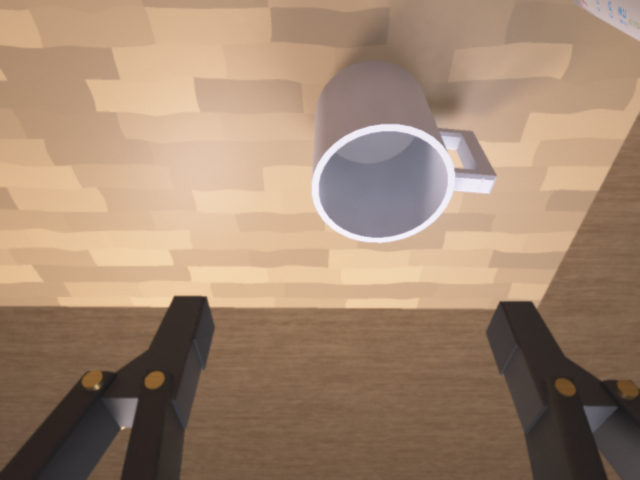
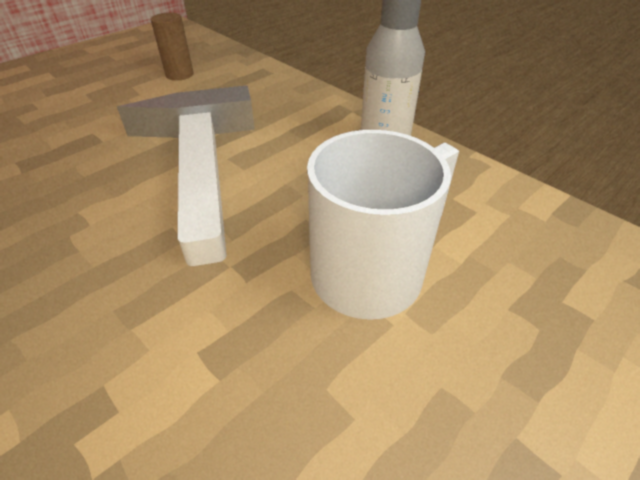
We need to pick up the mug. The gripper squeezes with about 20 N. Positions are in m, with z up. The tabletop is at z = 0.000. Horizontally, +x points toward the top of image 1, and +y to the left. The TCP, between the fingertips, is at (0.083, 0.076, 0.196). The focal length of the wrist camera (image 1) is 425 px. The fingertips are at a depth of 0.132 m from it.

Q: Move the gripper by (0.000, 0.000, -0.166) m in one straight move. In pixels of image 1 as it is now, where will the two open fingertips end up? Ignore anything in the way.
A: (267, 93) and (411, 96)

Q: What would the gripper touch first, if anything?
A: The mug
